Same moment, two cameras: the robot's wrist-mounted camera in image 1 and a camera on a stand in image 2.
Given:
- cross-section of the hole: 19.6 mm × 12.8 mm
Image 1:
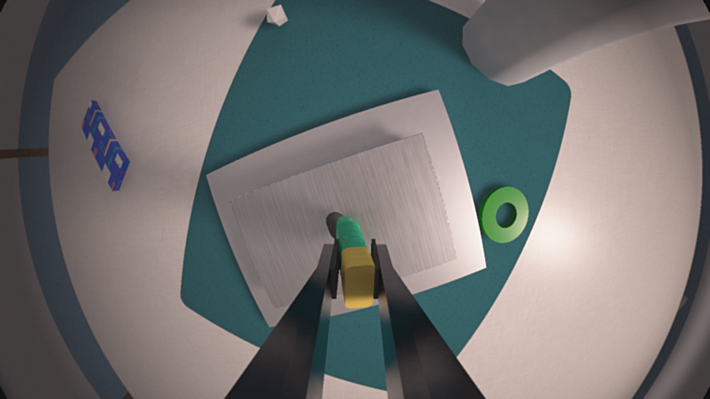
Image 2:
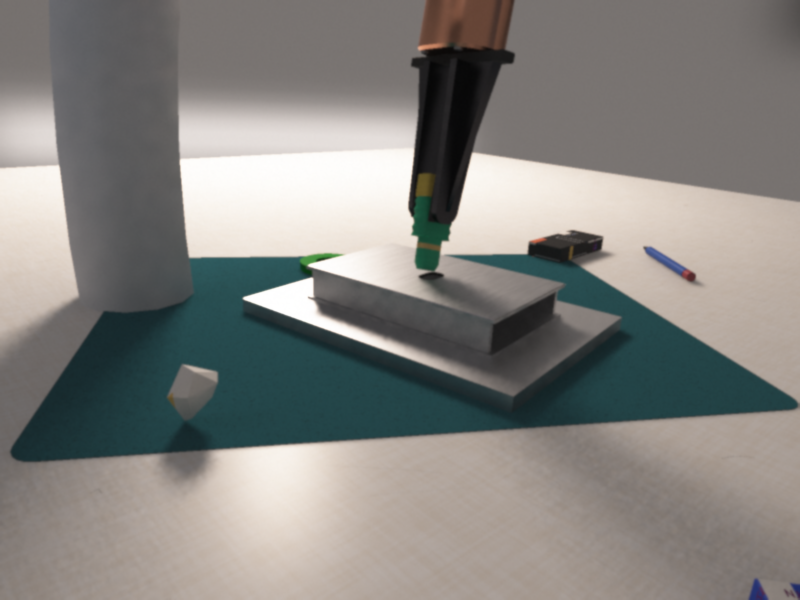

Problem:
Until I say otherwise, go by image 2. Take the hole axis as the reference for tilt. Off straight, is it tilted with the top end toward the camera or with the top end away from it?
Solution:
Top away

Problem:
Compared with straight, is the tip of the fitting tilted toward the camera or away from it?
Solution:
The tip is tilted 19° toward the camera.

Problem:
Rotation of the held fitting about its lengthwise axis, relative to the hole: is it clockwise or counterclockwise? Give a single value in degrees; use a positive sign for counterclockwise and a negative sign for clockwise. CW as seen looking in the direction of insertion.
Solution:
-19

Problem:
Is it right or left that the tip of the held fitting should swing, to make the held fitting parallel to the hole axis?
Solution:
Right

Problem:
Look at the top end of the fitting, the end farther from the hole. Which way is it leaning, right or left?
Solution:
Right

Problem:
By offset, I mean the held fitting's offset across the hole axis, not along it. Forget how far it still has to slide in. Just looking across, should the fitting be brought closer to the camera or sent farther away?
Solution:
closer

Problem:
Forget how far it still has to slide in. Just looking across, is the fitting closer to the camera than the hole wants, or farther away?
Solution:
farther away

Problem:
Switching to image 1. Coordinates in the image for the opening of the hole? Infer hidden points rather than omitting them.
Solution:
[337, 226]

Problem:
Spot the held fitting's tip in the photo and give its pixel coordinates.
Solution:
[343, 225]

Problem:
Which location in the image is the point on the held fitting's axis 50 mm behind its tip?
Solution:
[356, 274]

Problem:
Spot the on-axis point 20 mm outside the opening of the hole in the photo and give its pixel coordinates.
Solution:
[333, 234]

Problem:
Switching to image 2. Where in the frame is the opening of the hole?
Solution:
[431, 275]

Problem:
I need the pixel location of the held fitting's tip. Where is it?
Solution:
[425, 270]

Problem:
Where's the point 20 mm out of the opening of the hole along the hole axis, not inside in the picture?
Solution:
[433, 245]

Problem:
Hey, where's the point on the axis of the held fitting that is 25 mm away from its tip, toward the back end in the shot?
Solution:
[431, 231]

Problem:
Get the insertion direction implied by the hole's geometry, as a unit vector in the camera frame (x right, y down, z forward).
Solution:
[-0.04, 0.94, 0.33]

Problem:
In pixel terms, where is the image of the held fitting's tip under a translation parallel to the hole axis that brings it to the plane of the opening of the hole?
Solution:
[425, 274]

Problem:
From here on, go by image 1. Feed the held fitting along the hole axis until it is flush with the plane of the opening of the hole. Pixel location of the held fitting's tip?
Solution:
[344, 224]
